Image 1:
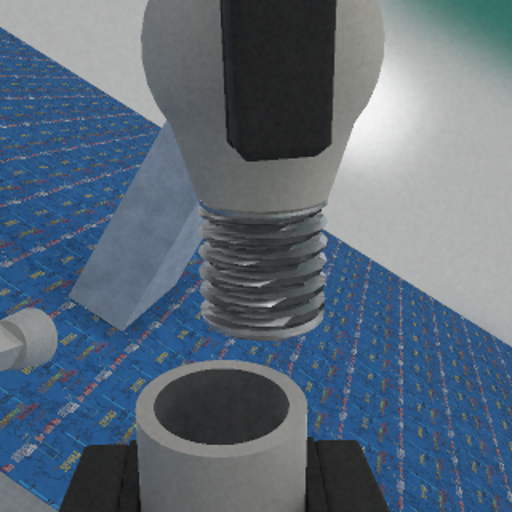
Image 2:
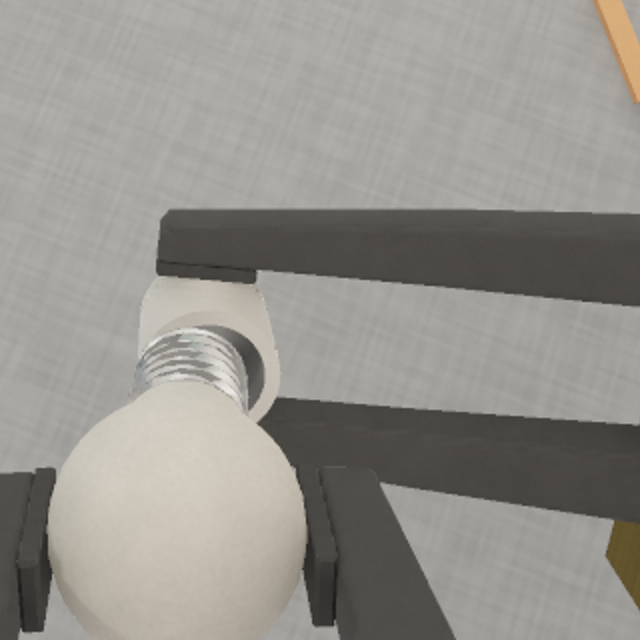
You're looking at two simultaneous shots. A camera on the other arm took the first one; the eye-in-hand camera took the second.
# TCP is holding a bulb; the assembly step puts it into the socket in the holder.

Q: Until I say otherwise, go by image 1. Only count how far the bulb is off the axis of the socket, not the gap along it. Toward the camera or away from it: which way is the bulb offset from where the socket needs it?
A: Away

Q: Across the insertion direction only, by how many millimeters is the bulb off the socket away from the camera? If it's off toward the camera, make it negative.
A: +3.9 mm

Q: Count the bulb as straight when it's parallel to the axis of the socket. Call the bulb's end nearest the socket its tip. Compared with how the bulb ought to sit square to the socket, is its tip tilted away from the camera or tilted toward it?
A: Toward it

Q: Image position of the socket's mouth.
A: [221, 403]

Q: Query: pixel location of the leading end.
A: [262, 316]

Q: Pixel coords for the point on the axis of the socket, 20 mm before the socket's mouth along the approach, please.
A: [219, 267]

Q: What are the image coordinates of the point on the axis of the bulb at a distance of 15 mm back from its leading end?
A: [262, 208]

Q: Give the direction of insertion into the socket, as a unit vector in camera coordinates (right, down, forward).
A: [0.01, 0.94, 0.34]

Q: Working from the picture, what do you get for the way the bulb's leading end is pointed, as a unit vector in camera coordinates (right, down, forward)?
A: [0.01, 0.96, 0.28]

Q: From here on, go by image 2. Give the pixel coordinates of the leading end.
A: [190, 376]

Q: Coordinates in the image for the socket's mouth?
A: [208, 376]

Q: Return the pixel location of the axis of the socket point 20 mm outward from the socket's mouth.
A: [214, 445]

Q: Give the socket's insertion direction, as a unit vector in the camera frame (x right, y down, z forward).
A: [-0.01, -0.29, 0.96]

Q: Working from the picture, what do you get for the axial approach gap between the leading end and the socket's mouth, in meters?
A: 0.0111

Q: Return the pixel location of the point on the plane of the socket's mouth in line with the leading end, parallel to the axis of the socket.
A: [189, 342]

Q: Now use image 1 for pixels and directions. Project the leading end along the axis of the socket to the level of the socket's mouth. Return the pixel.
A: [262, 387]

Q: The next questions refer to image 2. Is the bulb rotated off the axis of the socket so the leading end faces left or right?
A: Right

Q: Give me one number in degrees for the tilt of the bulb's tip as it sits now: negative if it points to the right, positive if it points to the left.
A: -4°
